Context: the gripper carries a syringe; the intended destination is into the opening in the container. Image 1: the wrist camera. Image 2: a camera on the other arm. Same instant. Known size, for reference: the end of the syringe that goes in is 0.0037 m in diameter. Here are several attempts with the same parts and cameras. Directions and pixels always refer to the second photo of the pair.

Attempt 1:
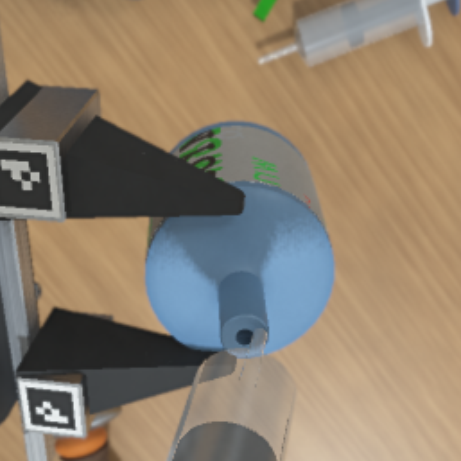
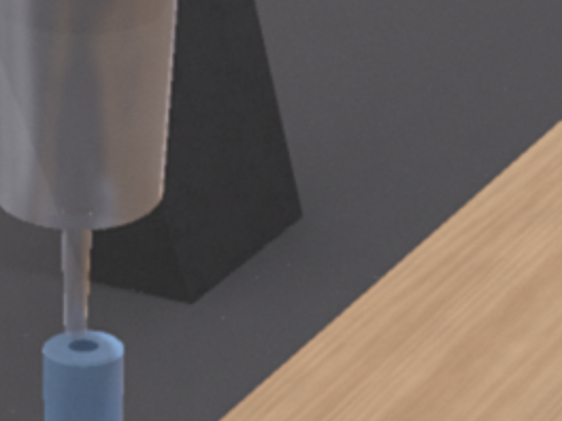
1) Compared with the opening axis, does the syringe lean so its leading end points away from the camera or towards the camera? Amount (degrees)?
Away, 12°
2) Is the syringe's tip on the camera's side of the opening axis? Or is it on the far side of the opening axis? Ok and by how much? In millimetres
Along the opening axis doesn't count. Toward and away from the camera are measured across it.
Far side, 3.3 mm
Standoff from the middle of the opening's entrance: 0.4 mm

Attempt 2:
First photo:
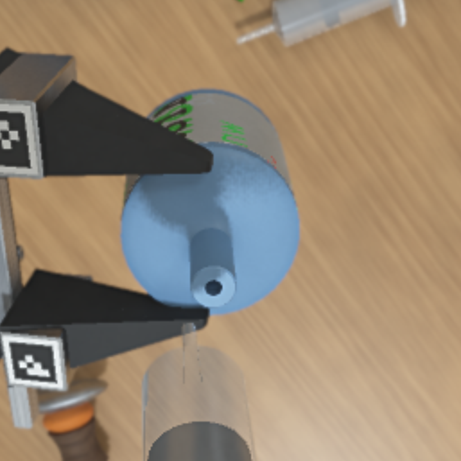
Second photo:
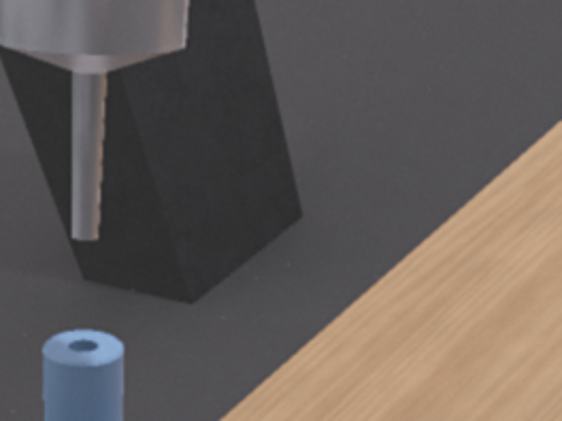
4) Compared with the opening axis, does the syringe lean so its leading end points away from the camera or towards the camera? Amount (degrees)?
Towards, 2°
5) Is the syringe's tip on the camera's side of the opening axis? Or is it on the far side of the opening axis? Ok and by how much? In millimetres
Camera's side, 6.0 mm
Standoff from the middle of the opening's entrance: 17.2 mm

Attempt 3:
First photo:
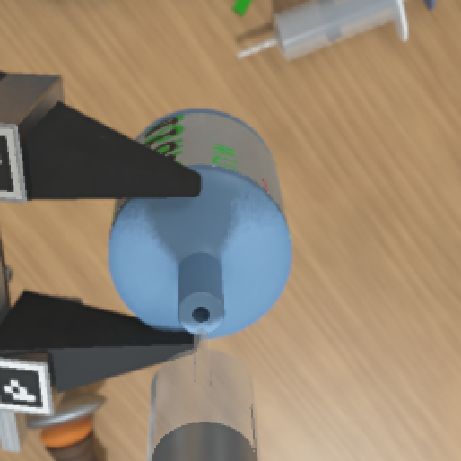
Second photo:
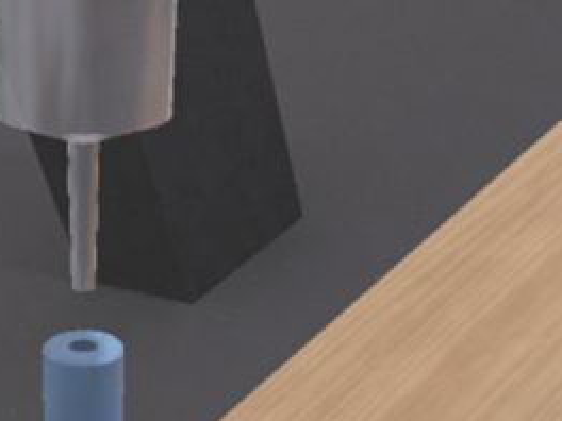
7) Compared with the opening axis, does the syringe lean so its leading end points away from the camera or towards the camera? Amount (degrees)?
0°
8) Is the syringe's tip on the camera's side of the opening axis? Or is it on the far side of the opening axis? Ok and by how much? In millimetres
0.0 mm
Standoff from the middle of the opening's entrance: 8.4 mm
